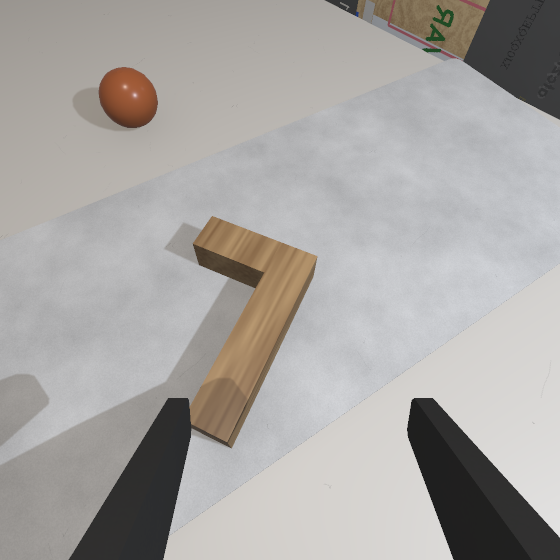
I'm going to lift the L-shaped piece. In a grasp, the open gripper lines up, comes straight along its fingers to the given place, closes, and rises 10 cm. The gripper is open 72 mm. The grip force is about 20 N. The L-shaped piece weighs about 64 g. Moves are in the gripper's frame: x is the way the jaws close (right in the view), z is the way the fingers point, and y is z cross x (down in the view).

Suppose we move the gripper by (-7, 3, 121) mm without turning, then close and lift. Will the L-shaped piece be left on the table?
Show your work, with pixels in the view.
Open fingertips: (218, 288) and (333, 288)
Their height above the table: 13 mm
Way in: clear.
The fingers overlap it by 27 mm from their tips.
Width at the pads: 43 mm
Once gripped, the pads press on it head-on.
Weight: about 64 g
Center of mass: (252, 310)
The pads can hold that.
Answer: No
